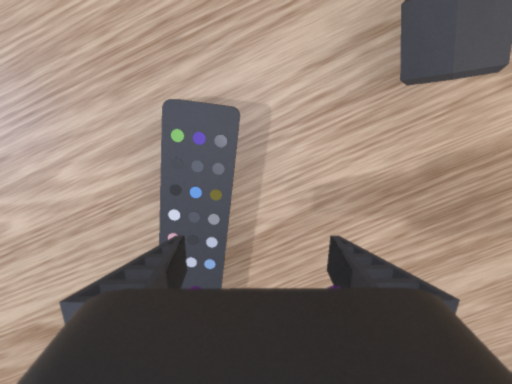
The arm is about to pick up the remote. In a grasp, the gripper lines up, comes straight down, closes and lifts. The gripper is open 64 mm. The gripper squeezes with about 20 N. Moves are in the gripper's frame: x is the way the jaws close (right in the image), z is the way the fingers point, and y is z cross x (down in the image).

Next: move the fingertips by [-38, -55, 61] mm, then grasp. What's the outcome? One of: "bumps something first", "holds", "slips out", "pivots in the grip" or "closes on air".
holds

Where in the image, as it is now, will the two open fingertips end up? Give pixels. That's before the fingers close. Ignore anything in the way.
[138, 116] and [246, 117]

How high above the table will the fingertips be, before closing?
2 mm
